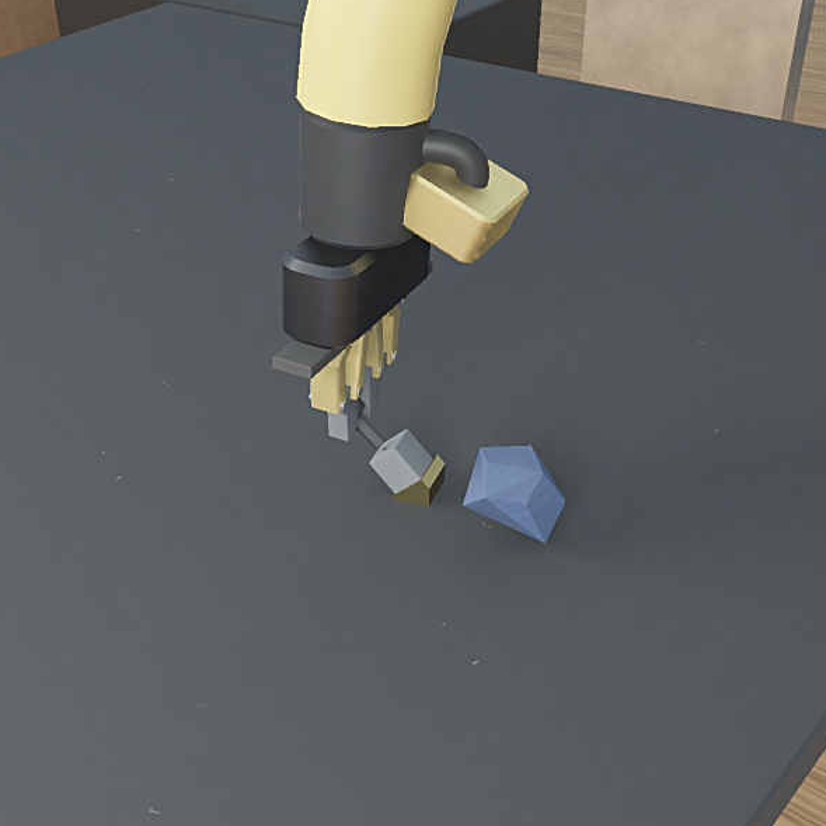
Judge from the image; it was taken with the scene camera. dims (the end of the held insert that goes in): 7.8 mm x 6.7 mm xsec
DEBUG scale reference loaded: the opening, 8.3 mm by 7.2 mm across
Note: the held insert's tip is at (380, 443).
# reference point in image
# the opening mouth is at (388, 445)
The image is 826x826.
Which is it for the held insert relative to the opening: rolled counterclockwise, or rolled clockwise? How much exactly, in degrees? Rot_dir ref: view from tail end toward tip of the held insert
Hard to tell from this view: somewhere between 14° clockwise and 26° counterclockwise. A closer look or another angle would help.

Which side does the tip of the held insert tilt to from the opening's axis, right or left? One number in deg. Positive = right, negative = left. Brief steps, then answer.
Tip at (380, 443)
10 mm back along its center line: (366, 428)
If it were straight, that would be at (367, 427)
The difference has a component of 1.1 px left
At about 2.12 px/mm, that's 1.1 / 2.12 = 0.5 mm
Its tail end leans asin(0.5 / 10) = 3° that way, so its tip points right
Answer: 3

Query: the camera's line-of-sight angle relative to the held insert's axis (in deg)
75°

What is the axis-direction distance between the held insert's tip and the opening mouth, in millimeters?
9.4 mm

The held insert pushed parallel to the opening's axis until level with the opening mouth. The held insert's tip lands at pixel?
(393, 458)
